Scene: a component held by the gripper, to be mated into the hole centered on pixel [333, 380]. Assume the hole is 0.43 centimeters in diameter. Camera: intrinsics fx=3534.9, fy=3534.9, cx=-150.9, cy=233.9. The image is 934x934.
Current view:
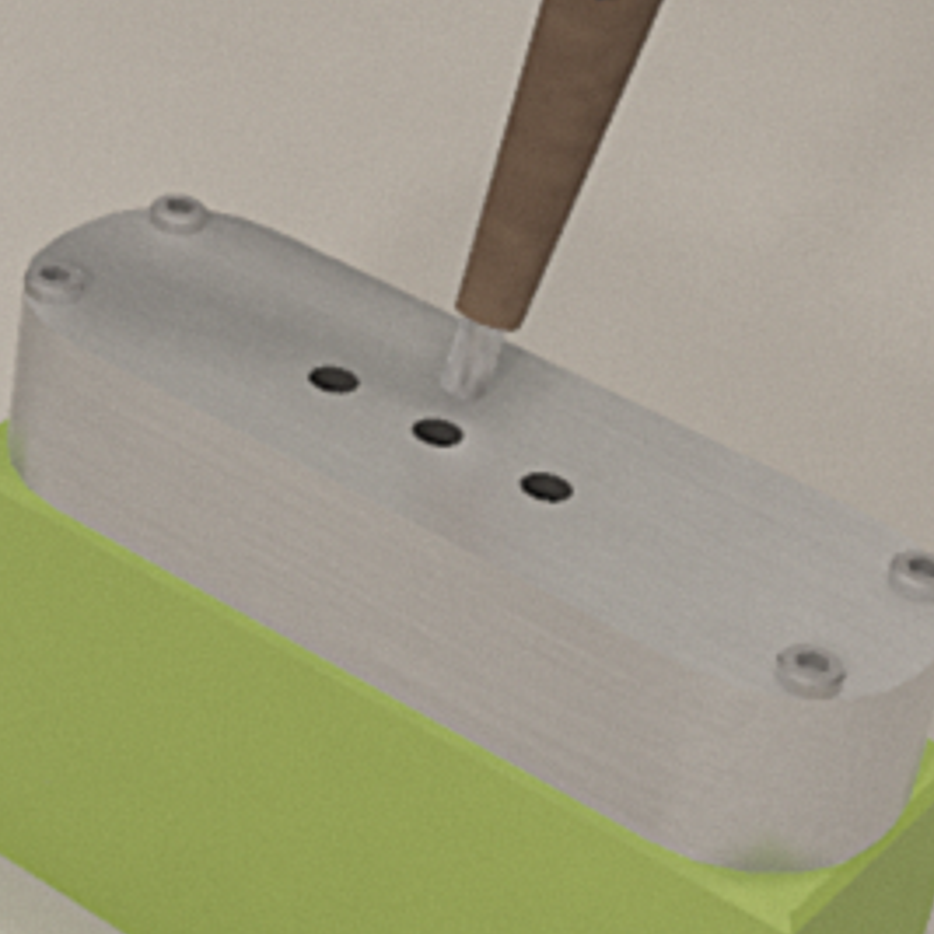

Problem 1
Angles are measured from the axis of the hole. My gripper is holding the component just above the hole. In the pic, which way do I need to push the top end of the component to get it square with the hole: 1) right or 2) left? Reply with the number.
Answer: 2
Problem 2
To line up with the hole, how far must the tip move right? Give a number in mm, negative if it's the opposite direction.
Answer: -11
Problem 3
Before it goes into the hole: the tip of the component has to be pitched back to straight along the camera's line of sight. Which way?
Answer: Away from the lens
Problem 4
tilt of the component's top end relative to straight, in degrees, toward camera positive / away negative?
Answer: -11.7°
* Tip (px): [461, 389]
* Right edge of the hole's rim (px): [359, 384]
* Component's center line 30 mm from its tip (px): [579, 59]
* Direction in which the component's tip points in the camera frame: [-0.26, 0.90, 0.35]
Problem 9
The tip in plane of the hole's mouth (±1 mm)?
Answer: Yes
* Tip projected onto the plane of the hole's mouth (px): [460, 395]
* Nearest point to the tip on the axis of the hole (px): [334, 373]
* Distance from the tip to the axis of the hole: 11 mm
